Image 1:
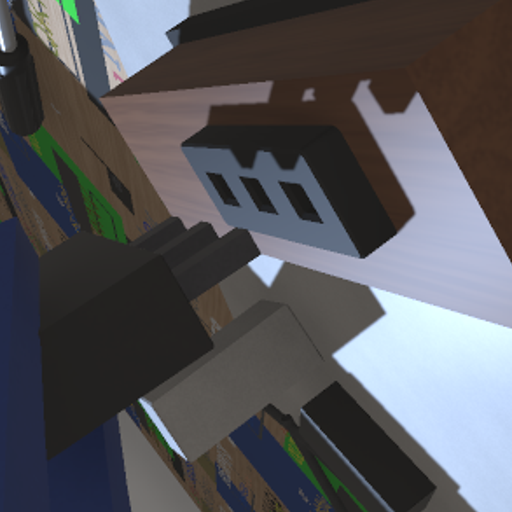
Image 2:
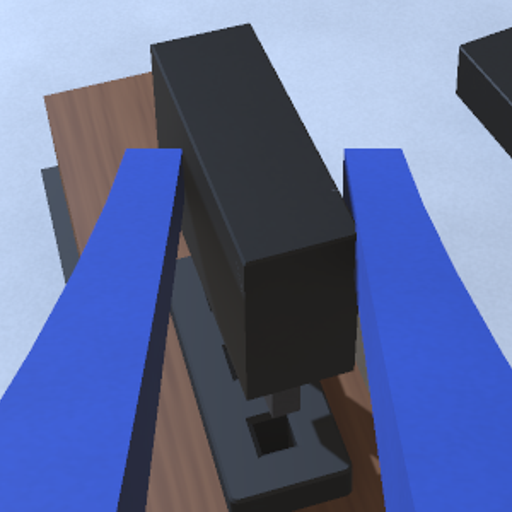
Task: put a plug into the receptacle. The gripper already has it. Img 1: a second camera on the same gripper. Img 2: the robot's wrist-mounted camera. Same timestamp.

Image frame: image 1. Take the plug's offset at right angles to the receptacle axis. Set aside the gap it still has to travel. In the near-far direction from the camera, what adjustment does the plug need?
Move it farther from the camera.
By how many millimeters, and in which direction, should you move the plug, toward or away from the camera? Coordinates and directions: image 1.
2.0 mm away from the camera
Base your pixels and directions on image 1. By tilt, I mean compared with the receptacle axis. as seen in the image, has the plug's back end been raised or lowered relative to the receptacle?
it's been raised.
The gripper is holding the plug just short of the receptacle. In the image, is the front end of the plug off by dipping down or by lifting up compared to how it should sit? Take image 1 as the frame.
down
